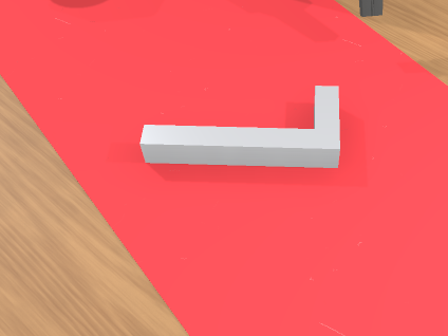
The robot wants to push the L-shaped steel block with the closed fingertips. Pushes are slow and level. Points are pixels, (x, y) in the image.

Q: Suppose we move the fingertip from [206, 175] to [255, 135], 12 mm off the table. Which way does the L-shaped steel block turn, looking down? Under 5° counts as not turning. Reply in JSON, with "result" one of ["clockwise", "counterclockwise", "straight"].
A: {"result": "clockwise"}
